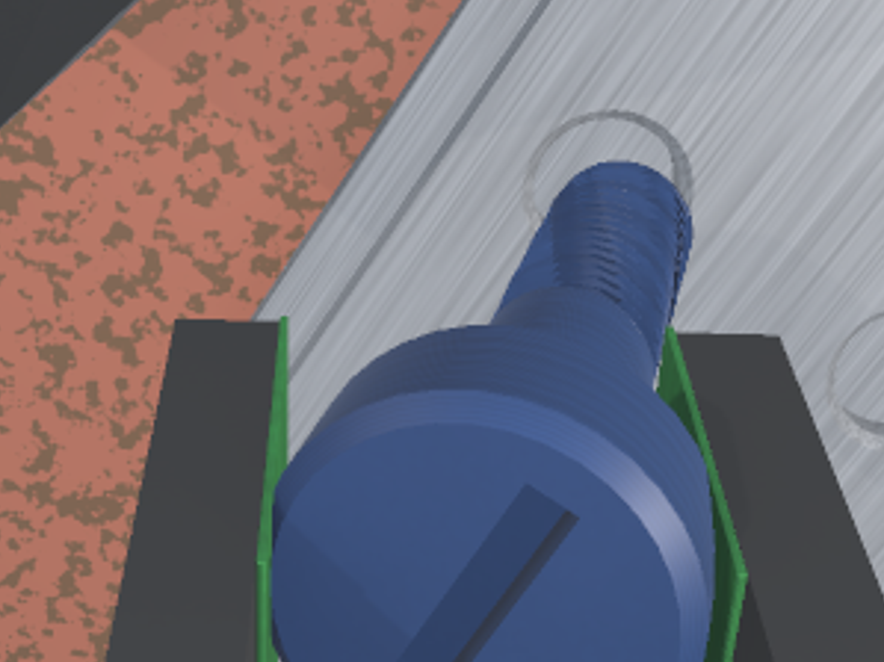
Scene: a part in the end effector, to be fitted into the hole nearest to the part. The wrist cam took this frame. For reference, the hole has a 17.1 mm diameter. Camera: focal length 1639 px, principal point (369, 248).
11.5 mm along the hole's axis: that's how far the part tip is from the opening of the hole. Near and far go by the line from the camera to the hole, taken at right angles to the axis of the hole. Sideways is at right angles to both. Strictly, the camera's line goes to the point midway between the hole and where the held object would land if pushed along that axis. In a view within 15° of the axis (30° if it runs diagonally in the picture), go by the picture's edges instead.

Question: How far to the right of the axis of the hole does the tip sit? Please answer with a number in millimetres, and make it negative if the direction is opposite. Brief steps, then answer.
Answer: Tip at (621, 226), hole at (607, 192)
Gap along the axis ≈ 11.5 mm
Pushed straight in, it lands at (607, 192)
Its miss has a component of 0.1 px to the left
Scale that way ≈ 8.62 px/mm
Offset = 0.1 / 8.62 = 0.0 mm
So: 0.0

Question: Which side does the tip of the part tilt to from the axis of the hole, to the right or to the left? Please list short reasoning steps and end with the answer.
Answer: Tip at (621, 226)
50 mm back along its center line: (548, 411)
If it were straight, that would be at (704, 433)
The difference has a component of 136.0 px to the left
At about 12.18 px/mm, that's 136.0 / 12.18 = 11.2 mm
Its tail end leans asin(11.2 / 50) = 13° that way, so its tip points to the right
So: Right

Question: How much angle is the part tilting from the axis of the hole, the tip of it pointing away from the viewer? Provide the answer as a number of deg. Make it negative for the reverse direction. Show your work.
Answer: Tip at (621, 226)
50 mm back along its center line: (548, 411)
If it were straight, that would be at (704, 433)
The difference has a component of 66.3 px toward the viewer
At about 10.84 px/mm, that's 66.3 / 10.84 = 6.1 mm
Its tail end leans asin(6.1 / 50) = 7° that way, so its tip points away from the viewer
So: +7

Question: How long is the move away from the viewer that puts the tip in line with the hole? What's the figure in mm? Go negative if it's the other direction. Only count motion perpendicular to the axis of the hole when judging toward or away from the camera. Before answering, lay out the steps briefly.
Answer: Tip at (621, 226), hole at (607, 192)
Gap along the axis ≈ 11.5 mm
Pushed straight in, it lands at (607, 192)
Its miss has a component of 0.1 px away from the viewer
Scale that way ≈ 8.0 px/mm
Offset = 0.1 / 8.0 = 0.0 mm
So: 0.0

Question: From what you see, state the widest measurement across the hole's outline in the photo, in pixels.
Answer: 147 px

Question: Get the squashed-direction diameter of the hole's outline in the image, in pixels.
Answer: 136 px

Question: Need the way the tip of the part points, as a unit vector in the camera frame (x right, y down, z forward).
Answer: [0.26, -0.32, 0.91]

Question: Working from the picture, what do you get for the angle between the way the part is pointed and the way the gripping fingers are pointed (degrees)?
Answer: 18 degrees
